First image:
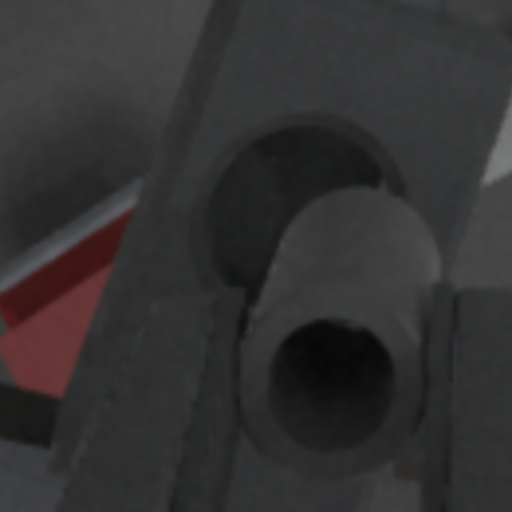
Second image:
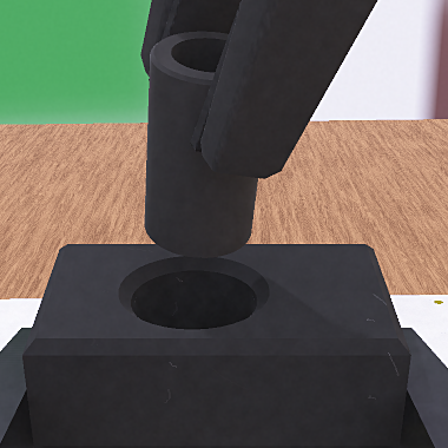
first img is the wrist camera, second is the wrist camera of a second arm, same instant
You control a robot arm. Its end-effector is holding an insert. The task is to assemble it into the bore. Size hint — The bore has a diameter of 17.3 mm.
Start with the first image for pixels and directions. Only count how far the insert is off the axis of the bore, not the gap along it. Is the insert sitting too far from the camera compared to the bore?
Yes
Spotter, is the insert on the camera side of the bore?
No
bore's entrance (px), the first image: (300, 225)
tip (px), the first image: (357, 271)
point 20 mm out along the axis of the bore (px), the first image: (318, 296)
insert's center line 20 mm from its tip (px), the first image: (336, 360)
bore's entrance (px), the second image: (194, 289)
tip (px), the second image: (198, 225)
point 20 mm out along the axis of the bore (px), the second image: (191, 149)
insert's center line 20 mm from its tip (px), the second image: (209, 91)
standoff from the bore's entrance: 7.2 mm
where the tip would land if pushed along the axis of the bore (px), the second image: (198, 272)
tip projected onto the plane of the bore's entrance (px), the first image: (349, 247)
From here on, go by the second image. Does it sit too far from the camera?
Yes.
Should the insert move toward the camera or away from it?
toward
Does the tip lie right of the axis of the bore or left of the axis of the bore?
right
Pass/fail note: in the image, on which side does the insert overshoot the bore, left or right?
Right
